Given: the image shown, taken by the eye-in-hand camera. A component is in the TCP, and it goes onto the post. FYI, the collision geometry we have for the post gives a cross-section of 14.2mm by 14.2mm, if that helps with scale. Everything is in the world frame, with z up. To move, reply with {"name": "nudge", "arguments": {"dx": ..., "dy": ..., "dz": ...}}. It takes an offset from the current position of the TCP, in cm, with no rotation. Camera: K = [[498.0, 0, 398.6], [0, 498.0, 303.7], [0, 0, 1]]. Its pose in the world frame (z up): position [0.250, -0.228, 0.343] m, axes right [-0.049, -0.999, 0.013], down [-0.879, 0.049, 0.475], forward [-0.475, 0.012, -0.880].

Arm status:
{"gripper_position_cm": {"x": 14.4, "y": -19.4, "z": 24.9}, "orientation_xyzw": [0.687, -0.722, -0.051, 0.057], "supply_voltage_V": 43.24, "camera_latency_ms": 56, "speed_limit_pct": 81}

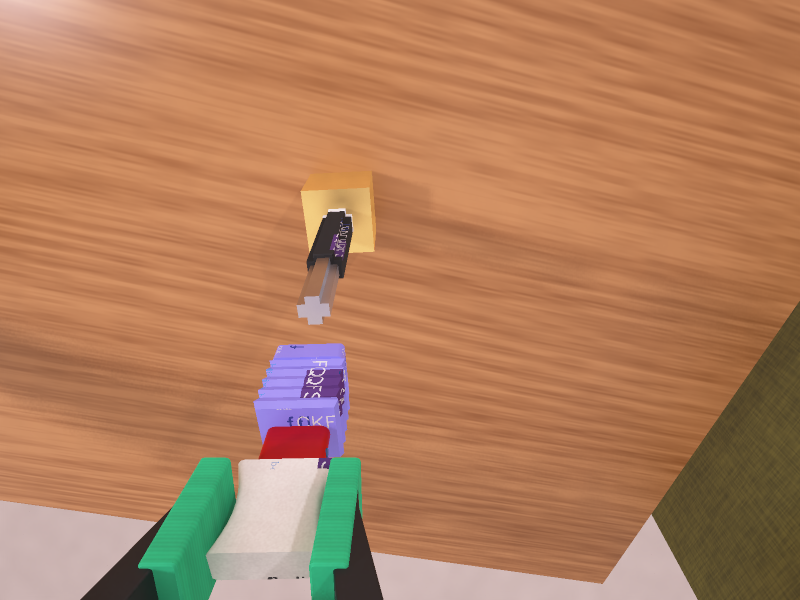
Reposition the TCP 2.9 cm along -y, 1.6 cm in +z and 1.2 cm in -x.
{"name": "nudge", "arguments": {"dx": -1.2, "dy": -2.9, "dz": 1.6}}

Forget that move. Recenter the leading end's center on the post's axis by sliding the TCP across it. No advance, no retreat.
{"name": "nudge", "arguments": {"dx": 0.0, "dy": 0.7, "dz": 0.0}}
